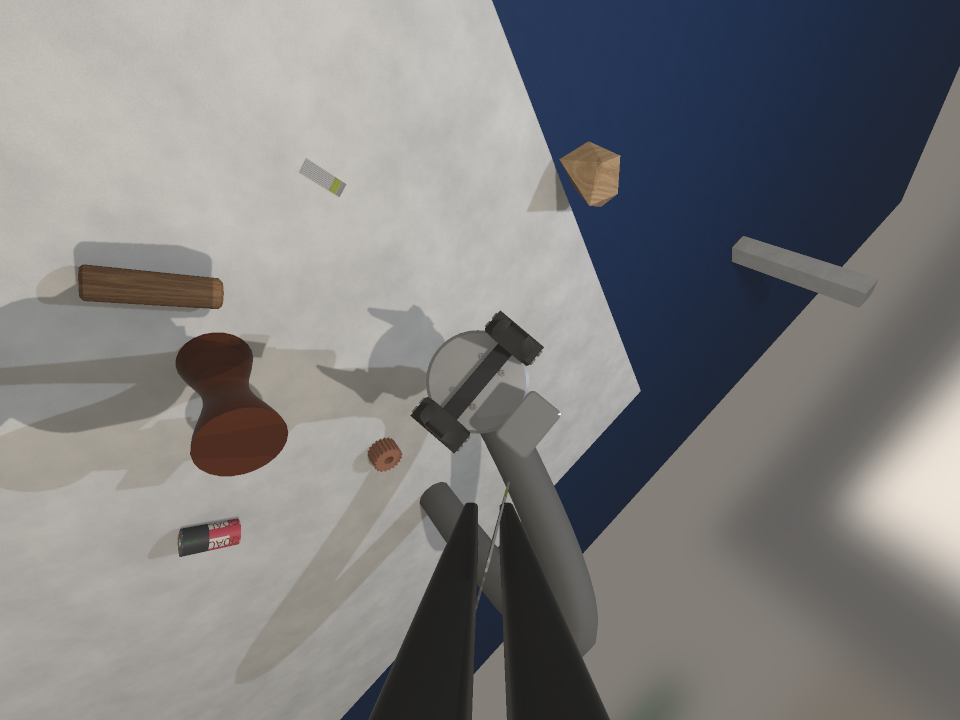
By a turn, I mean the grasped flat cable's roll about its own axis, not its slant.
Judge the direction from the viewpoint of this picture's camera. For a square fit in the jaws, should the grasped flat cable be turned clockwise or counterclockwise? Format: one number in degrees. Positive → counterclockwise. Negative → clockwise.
+15.4
